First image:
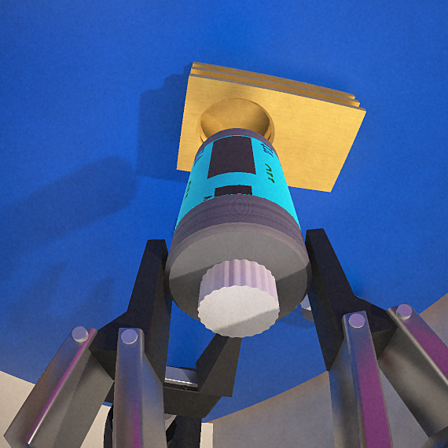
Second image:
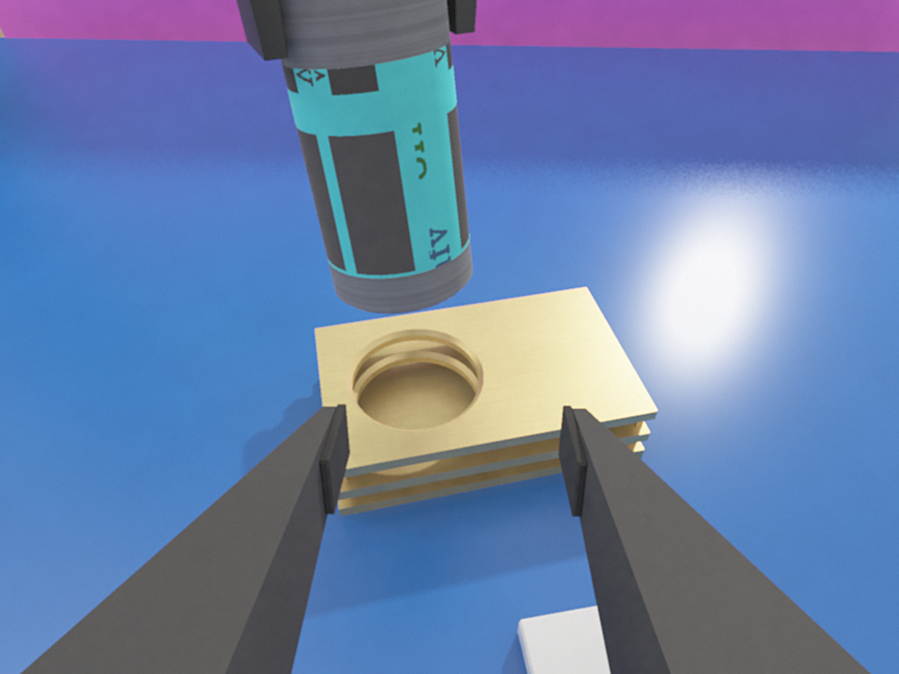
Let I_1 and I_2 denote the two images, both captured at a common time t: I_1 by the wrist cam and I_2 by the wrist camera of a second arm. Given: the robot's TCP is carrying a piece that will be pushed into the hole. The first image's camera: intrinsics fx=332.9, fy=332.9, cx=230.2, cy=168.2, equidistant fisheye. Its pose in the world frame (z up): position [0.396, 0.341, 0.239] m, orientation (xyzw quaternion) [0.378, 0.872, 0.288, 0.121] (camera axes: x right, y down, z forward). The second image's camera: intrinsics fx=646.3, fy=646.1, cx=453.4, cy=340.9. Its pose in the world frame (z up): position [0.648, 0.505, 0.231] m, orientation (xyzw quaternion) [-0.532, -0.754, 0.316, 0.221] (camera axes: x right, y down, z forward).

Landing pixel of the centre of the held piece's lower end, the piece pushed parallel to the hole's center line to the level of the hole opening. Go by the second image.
[410, 368]

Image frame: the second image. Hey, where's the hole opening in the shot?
[415, 376]

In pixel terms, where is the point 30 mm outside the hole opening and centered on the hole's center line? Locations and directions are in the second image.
[411, 323]

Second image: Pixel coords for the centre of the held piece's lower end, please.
[404, 280]

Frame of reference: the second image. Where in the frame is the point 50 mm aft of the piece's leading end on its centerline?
[382, 146]

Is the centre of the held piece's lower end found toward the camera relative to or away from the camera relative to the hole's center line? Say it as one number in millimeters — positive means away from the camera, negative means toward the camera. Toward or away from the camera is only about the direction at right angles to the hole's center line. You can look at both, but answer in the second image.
+4.4

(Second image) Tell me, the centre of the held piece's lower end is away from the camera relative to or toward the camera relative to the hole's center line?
Away

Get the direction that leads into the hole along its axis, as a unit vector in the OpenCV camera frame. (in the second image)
[0.00, 0.71, 0.70]

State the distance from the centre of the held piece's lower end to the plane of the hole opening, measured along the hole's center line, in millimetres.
48.0 mm

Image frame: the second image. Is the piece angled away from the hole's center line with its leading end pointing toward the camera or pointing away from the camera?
Toward

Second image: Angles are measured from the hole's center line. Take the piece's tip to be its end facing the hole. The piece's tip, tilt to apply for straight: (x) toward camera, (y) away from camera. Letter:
y

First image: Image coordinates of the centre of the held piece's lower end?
[236, 168]

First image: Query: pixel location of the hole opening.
[235, 134]

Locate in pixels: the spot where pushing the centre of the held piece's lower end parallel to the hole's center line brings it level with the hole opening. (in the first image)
[235, 128]

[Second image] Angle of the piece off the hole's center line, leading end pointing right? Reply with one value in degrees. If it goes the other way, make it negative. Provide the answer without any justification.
+5

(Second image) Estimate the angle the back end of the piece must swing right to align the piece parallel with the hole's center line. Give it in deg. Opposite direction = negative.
+5

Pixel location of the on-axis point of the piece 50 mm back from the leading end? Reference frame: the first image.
[237, 212]

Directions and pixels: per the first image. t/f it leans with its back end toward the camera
true

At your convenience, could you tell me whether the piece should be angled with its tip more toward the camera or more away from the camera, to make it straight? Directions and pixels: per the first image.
Toward
